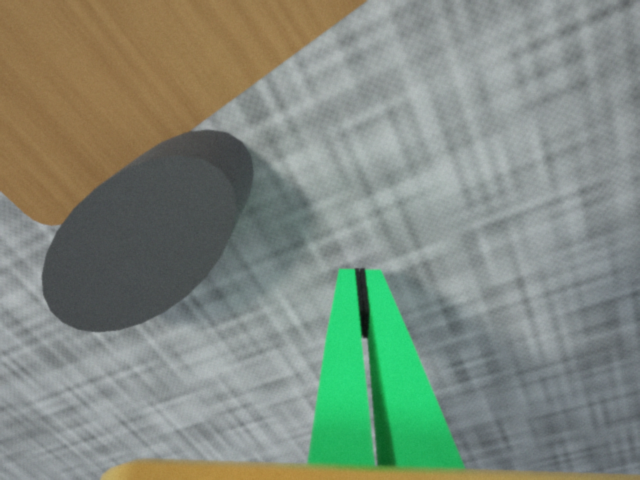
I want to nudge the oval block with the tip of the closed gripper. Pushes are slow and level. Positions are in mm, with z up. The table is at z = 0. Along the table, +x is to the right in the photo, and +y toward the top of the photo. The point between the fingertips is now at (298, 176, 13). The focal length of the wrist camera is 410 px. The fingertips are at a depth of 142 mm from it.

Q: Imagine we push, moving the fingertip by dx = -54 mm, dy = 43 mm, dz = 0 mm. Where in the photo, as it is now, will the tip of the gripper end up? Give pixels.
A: (185, 156)

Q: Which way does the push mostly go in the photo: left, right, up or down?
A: left

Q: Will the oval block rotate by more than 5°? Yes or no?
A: Yes
